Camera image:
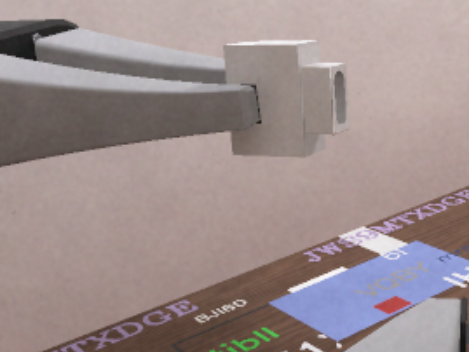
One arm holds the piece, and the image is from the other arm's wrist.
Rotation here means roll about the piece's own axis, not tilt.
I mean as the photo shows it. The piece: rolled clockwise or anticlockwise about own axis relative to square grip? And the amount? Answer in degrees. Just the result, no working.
Clockwise, 6.5°
